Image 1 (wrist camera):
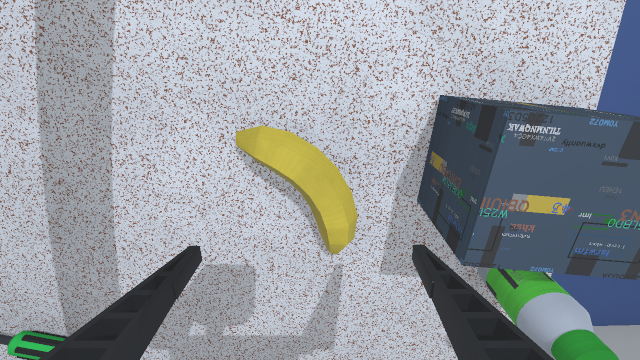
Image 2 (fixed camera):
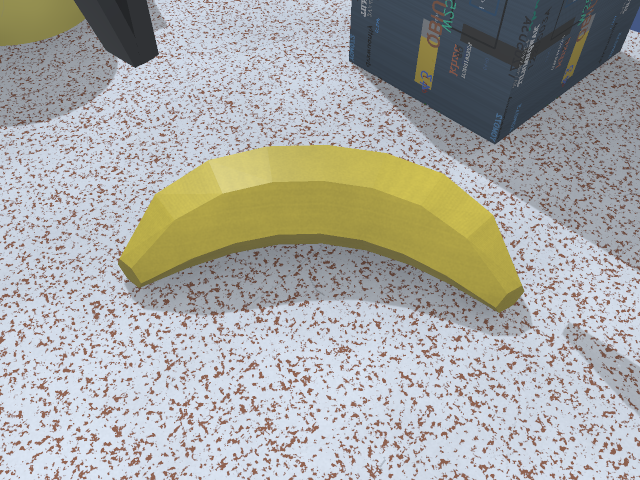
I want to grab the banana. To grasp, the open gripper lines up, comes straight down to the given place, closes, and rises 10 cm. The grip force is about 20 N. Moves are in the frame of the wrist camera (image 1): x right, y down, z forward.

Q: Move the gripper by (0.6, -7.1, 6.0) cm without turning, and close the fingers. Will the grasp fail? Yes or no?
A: Yes
